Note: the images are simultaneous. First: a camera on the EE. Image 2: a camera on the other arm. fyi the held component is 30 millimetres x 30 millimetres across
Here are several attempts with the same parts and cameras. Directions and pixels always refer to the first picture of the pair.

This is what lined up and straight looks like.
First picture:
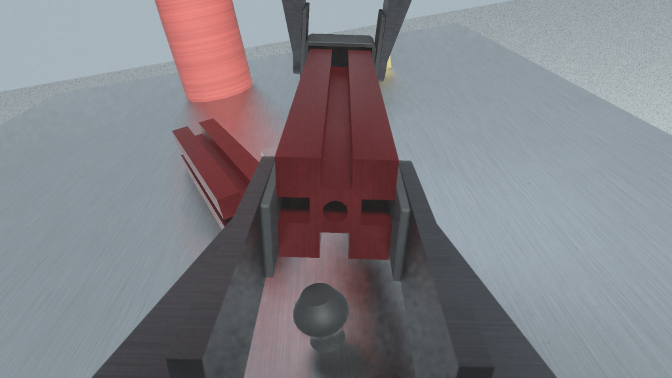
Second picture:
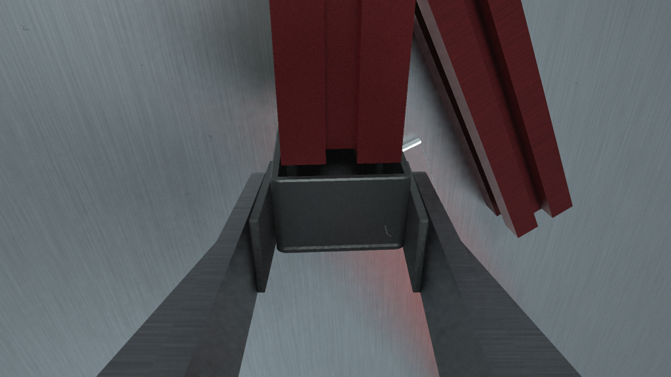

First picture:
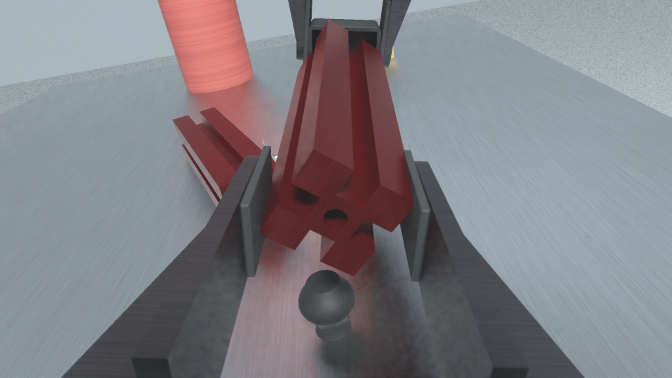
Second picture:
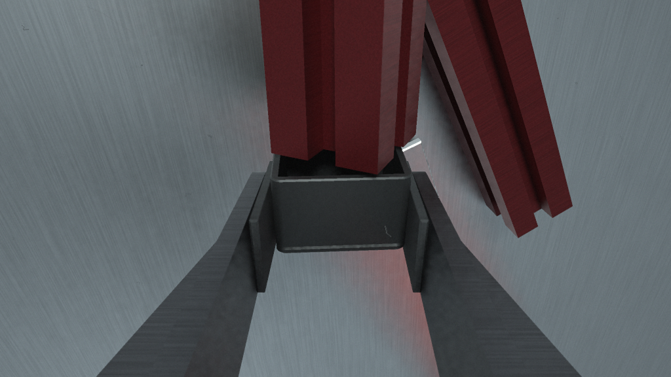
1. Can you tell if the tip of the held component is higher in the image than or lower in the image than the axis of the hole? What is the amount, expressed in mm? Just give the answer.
Higher, 2 mm
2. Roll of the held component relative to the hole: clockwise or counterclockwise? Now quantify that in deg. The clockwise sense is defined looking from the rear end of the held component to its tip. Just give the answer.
Clockwise, 29°
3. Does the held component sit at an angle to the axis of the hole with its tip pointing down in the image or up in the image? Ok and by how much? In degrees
Up, 5°
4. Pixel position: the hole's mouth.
[343, 63]

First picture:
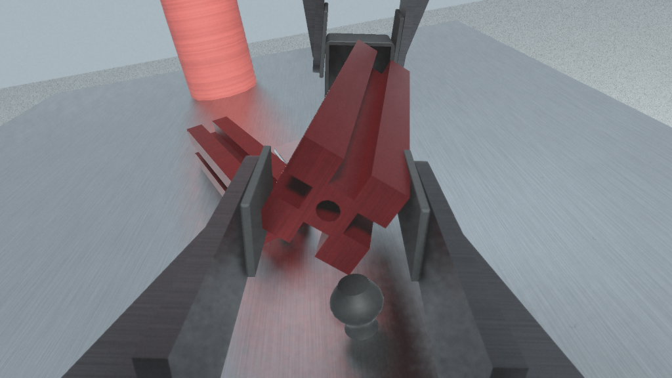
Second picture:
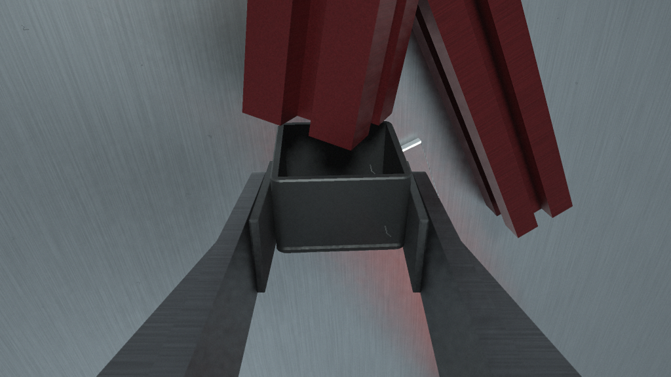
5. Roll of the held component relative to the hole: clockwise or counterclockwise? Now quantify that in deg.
Clockwise, 28°
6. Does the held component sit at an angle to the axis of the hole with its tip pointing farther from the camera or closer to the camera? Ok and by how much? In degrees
Farther, 3°
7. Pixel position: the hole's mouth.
[358, 76]

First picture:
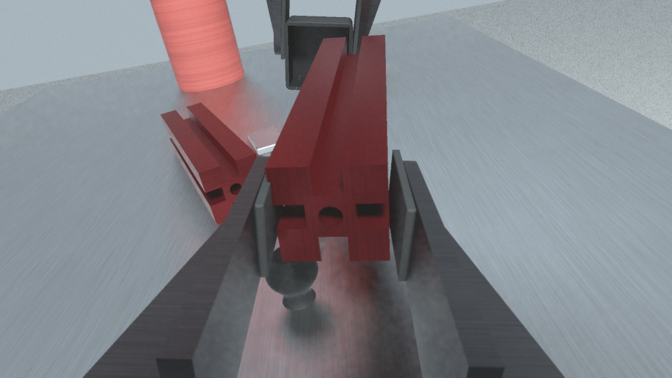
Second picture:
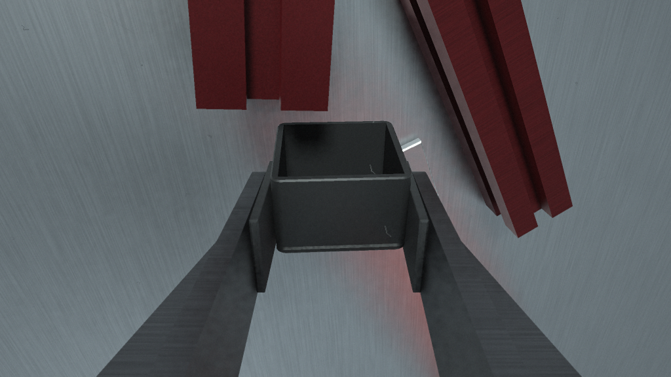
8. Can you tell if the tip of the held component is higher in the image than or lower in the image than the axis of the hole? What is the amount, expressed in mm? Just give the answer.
Lower, 1 mm
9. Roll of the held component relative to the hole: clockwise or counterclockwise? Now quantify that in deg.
Counterclockwise, 6°
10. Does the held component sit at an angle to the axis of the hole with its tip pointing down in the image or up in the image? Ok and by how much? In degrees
Up, 4°
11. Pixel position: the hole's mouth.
[318, 57]
